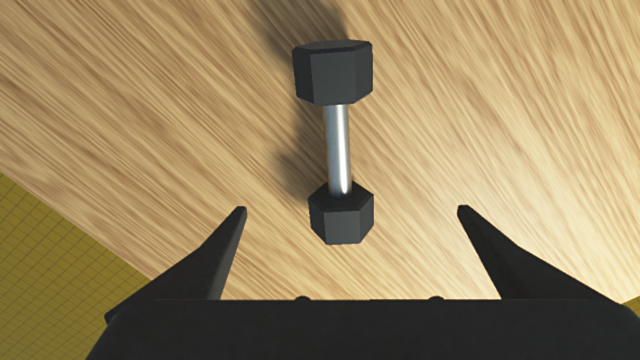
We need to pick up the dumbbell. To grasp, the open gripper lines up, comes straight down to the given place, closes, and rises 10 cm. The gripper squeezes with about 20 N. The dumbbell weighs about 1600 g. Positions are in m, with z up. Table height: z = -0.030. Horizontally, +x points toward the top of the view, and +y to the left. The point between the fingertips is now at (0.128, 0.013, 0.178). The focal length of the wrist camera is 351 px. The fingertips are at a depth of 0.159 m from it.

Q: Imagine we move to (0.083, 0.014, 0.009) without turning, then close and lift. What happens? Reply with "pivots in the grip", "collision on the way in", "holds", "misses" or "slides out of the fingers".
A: slides out of the fingers
